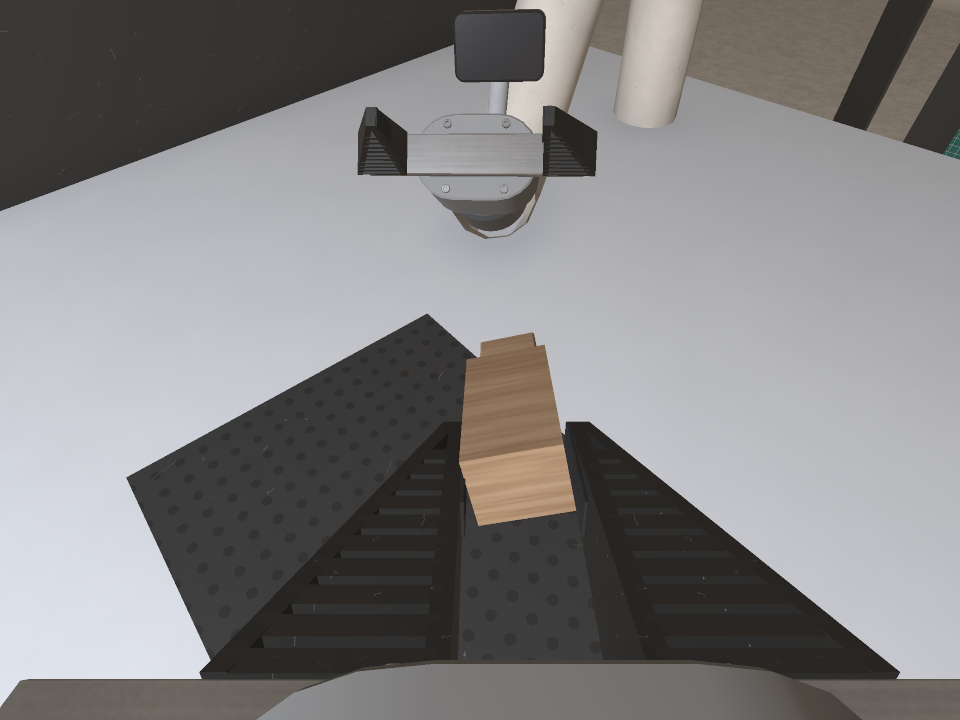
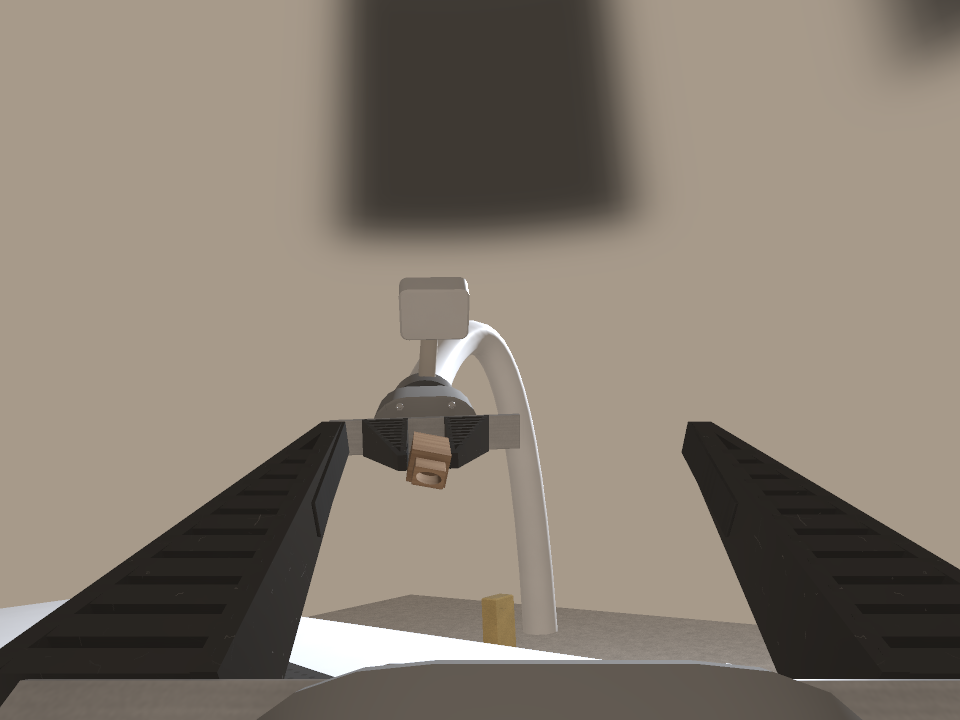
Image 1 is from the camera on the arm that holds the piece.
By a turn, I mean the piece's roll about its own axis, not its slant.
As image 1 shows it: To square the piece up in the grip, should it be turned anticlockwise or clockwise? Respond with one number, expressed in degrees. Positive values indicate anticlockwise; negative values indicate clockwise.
-13
